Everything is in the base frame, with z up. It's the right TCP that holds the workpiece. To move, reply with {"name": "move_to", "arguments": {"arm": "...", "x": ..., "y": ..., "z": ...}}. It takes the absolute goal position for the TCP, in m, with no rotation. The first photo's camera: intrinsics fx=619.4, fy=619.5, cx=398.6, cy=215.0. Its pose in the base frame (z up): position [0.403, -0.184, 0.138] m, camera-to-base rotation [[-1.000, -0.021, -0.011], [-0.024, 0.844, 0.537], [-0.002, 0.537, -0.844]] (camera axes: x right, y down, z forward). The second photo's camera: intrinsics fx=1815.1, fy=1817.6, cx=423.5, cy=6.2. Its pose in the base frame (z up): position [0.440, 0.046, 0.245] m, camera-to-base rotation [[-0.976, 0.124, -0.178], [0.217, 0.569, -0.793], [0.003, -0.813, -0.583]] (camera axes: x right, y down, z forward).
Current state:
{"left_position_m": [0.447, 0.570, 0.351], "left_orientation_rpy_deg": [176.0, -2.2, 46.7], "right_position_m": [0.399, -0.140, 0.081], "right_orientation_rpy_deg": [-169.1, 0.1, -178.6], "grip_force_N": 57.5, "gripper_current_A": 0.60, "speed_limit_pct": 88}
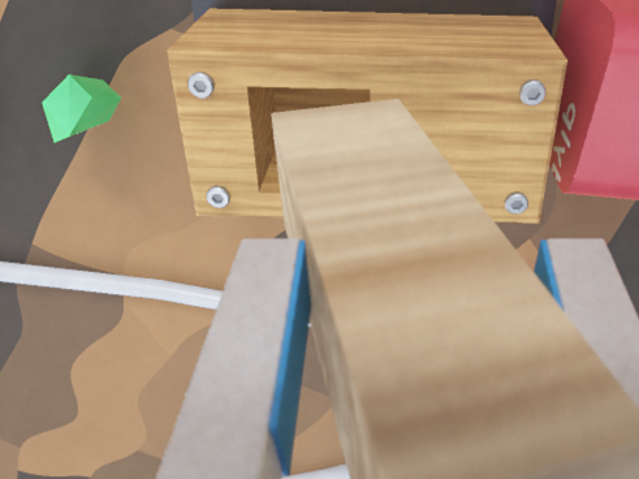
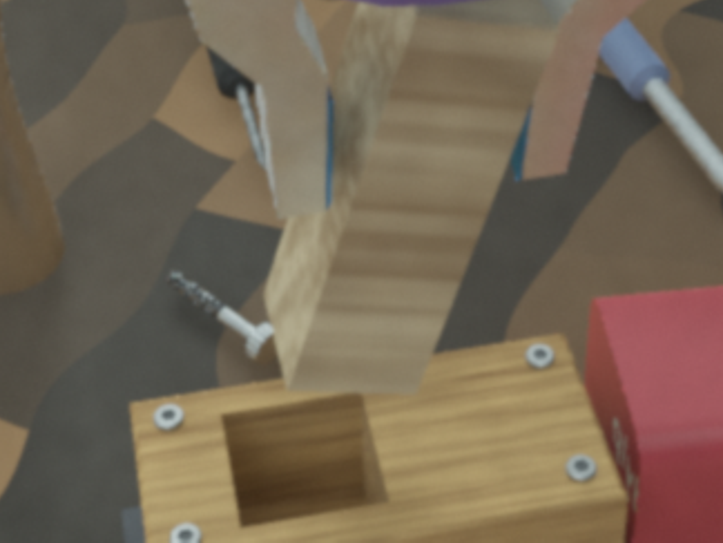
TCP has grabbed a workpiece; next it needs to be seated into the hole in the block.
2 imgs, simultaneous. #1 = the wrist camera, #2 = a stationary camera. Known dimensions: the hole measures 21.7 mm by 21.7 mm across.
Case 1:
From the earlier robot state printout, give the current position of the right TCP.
[0.399, -0.140, 0.081]
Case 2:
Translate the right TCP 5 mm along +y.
{"name": "move_to", "arguments": {"arm": "right", "x": 0.399, "y": -0.135, "z": 0.081}}
